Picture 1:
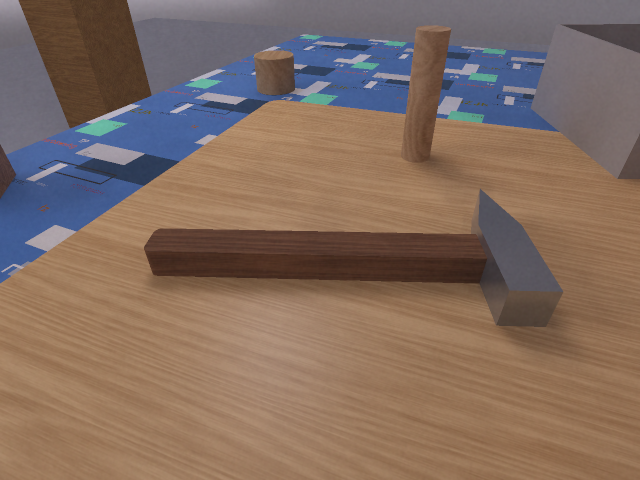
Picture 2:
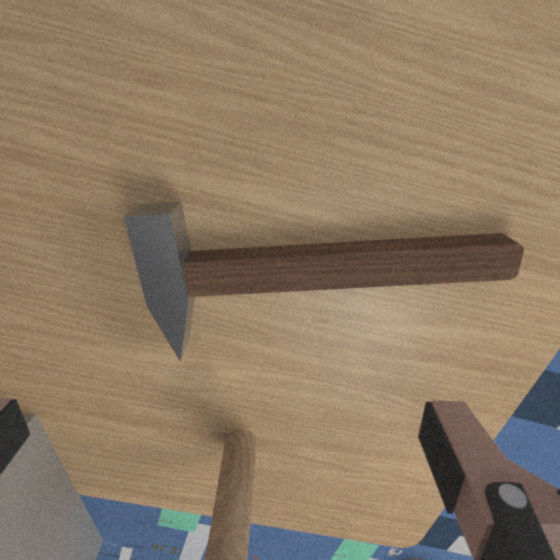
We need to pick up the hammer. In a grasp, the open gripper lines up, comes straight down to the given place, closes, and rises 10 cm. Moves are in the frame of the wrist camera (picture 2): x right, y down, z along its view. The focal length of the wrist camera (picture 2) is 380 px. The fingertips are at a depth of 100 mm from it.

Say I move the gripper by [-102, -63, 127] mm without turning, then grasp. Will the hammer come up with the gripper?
No

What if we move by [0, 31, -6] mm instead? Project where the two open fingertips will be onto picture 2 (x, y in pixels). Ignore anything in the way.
[7, 550] and [430, 555]

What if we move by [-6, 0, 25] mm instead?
[58, 388] and [374, 390]

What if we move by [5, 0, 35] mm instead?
[104, 380] and [398, 382]

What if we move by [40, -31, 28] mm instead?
[199, 293] and [510, 294]

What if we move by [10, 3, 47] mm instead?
[133, 379] and [402, 381]

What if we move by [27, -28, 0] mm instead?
[126, 309] and [524, 310]
